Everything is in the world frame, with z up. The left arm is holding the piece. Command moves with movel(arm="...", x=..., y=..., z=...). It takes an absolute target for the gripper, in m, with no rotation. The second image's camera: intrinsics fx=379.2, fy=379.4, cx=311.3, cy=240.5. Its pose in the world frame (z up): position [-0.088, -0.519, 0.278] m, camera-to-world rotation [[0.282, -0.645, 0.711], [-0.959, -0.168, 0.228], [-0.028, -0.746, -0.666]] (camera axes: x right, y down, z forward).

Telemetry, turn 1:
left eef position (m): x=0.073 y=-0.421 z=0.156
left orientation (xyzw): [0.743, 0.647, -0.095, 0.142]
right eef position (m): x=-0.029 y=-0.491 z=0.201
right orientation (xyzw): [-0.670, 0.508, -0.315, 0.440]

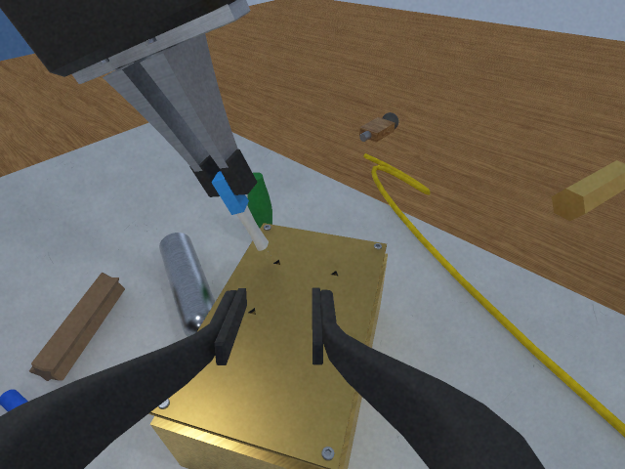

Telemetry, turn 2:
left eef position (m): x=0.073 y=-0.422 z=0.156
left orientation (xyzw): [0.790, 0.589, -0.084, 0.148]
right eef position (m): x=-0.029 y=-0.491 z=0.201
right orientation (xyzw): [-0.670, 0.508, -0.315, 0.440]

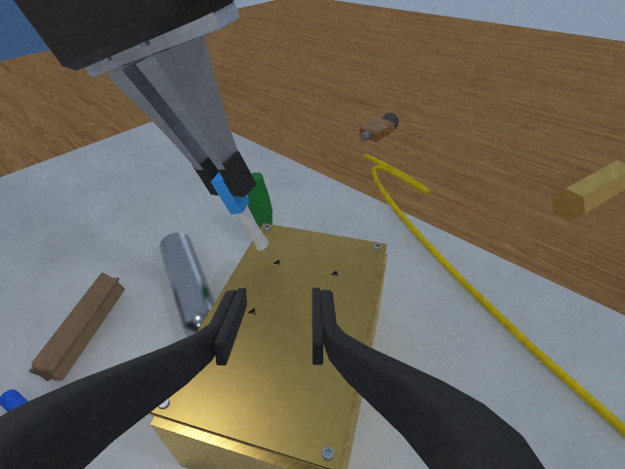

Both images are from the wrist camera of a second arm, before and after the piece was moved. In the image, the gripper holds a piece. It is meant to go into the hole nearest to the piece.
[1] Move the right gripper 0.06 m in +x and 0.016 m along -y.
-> movel(arm="right", x=0.031, y=-0.507, z=0.201)
